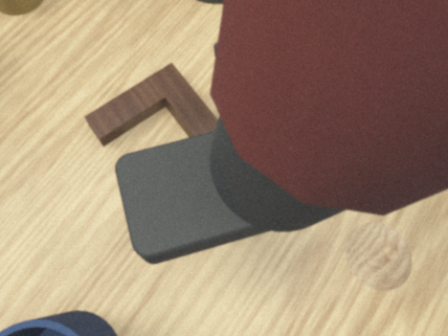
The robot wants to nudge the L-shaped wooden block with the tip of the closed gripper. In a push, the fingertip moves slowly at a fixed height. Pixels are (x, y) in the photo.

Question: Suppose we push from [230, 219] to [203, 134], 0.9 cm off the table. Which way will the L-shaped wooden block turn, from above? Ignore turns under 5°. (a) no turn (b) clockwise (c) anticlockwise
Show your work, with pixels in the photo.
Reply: In the photo, it goes mostly up.
The center of mass is at [167, 114].
The push's line passes right of the center of mass.
Pushing up, right of the center of mass, turns it counterclockwise.
Answer: c
